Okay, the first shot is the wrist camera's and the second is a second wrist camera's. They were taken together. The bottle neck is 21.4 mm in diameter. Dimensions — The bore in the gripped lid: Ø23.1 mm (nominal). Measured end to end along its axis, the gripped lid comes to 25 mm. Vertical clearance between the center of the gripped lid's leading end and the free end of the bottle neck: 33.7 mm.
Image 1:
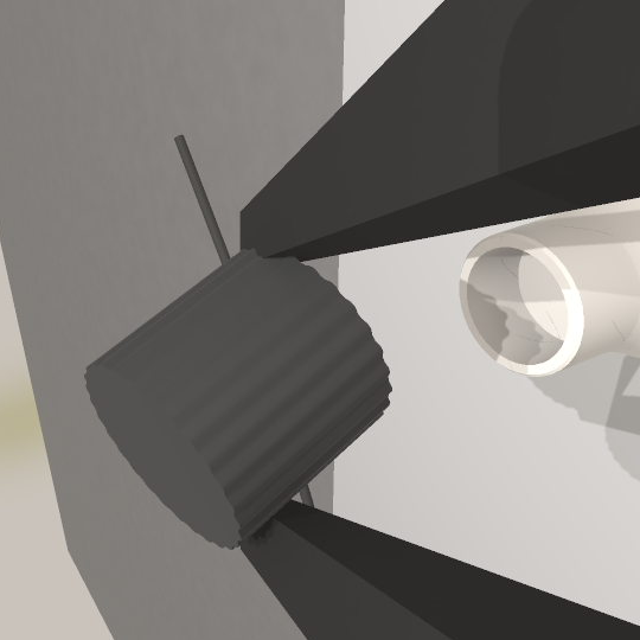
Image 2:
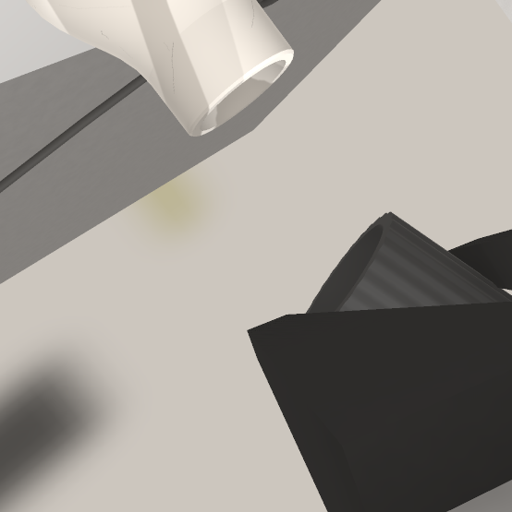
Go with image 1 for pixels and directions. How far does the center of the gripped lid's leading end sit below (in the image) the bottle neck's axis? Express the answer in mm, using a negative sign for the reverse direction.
-5.7
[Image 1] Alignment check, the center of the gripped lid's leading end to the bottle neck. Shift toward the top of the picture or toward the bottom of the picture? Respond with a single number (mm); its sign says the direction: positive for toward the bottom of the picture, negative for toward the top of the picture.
5.7
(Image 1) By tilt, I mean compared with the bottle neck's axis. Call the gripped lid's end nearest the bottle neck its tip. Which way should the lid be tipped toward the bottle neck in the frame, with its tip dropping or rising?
dropping
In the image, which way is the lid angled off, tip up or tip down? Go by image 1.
Tip up
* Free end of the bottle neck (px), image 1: (513, 306)
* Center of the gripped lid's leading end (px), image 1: (301, 337)
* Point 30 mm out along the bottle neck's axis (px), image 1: (337, 370)
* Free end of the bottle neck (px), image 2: (242, 96)
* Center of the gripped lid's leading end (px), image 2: (339, 282)
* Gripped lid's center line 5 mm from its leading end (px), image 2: (364, 299)
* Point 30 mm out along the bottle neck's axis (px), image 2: (353, 243)
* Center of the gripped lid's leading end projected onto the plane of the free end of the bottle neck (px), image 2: (214, 116)
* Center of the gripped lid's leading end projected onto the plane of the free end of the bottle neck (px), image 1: (502, 268)
